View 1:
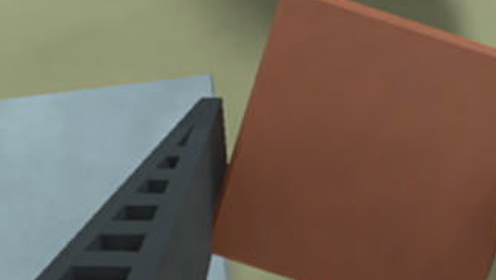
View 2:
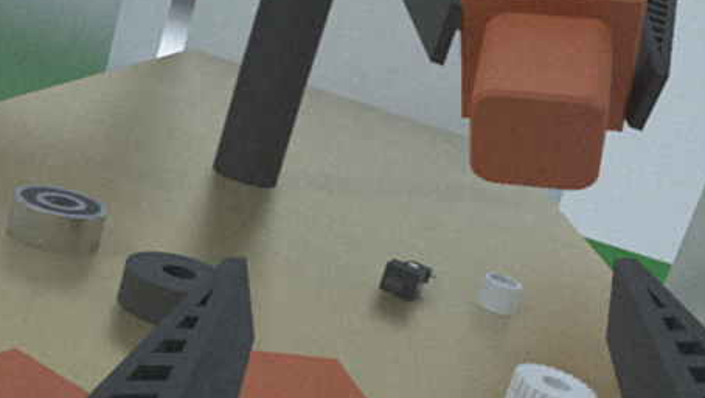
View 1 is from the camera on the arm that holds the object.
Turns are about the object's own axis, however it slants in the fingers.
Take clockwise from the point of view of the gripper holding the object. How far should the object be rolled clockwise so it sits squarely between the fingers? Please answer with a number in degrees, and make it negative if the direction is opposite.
-18
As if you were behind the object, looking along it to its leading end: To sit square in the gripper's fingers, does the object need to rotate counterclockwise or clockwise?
counterclockwise
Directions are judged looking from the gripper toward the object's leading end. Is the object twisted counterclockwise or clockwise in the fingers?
clockwise
